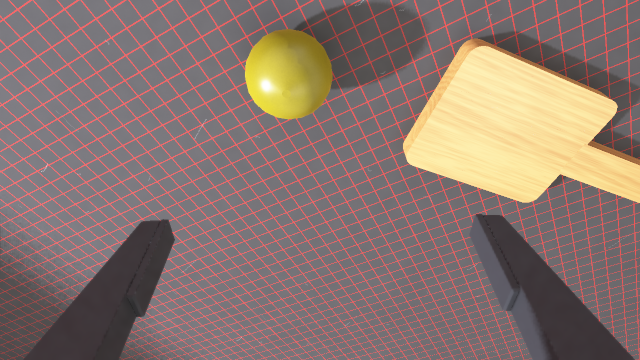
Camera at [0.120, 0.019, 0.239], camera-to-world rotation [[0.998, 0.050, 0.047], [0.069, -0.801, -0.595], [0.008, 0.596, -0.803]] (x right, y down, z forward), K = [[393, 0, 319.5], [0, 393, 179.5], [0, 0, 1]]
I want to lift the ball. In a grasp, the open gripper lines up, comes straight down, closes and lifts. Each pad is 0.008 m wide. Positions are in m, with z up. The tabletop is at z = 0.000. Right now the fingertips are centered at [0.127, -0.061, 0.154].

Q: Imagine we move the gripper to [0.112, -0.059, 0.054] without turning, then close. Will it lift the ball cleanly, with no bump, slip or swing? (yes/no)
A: no

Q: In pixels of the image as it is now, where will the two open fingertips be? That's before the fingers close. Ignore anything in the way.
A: [201, 83] and [378, 80]

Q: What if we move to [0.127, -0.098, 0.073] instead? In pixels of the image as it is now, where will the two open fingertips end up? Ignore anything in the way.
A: [229, 171] and [399, 168]

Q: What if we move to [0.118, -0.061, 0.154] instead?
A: [142, 227] and [443, 222]

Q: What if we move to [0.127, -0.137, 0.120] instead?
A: [218, 294] and [401, 291]
